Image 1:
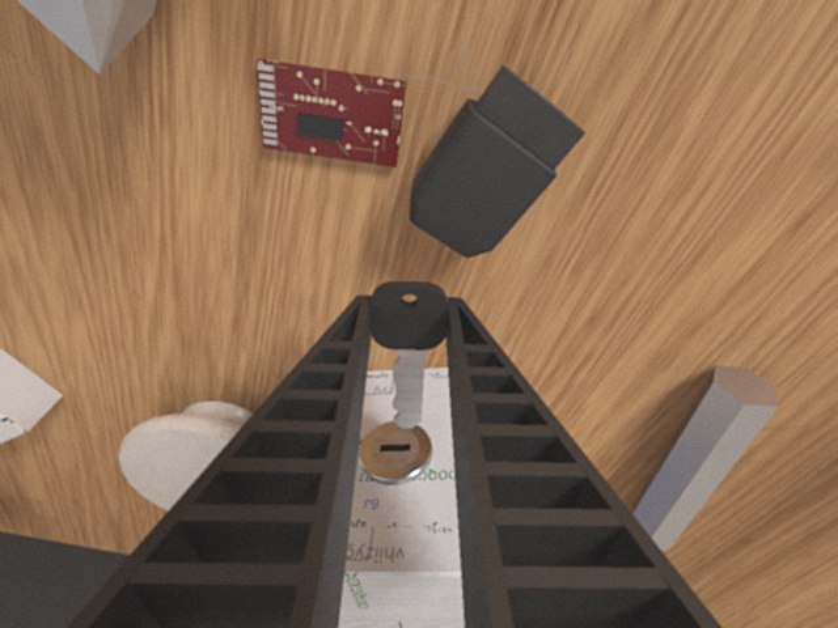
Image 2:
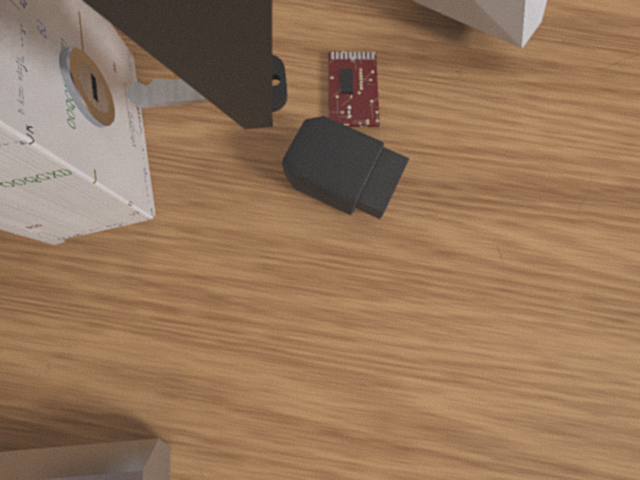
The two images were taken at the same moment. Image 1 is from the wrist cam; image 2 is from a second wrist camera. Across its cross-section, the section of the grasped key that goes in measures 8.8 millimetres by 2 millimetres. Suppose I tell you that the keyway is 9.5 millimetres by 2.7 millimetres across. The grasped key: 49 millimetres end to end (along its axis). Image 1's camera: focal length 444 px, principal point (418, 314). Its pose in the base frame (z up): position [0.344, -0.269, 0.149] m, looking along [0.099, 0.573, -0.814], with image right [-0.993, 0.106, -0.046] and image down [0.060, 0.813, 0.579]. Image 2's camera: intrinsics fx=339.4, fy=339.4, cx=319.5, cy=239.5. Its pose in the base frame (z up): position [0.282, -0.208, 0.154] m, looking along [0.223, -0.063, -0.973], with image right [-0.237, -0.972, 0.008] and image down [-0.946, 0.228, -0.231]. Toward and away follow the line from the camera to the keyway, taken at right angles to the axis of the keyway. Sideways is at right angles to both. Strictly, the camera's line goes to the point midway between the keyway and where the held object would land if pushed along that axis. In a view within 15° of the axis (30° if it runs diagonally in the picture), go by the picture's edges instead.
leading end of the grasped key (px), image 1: (406, 425)
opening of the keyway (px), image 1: (395, 447)
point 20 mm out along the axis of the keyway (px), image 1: (385, 402)
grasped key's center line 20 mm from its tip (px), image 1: (407, 376)
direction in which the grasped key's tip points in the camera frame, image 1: [-0.03, 0.81, 0.58]
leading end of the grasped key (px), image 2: (128, 94)
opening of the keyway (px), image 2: (94, 87)
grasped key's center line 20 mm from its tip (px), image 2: (192, 89)
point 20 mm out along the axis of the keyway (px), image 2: (158, 75)
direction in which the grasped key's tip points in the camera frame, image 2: [-0.99, 0.10, -0.03]
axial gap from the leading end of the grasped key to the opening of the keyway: 10 mm
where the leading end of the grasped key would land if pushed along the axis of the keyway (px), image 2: (95, 101)
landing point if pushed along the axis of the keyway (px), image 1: (410, 447)
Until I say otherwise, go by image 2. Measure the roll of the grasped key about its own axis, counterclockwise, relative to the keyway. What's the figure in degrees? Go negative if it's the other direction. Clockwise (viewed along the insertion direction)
3
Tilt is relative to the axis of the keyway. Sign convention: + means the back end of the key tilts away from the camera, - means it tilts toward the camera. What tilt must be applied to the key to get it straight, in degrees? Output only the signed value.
+5
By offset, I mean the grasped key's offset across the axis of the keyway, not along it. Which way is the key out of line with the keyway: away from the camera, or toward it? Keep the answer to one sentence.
It is out of line toward the camera.
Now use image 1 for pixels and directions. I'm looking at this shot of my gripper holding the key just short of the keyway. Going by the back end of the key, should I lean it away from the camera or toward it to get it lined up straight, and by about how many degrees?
Away from the camera, 2°
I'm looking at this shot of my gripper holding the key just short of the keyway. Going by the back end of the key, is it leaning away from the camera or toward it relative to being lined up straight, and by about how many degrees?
Toward the camera, 2°
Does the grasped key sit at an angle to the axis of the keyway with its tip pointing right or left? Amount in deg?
8 deg left
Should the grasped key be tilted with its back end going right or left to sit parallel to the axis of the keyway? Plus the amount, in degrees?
8 deg left
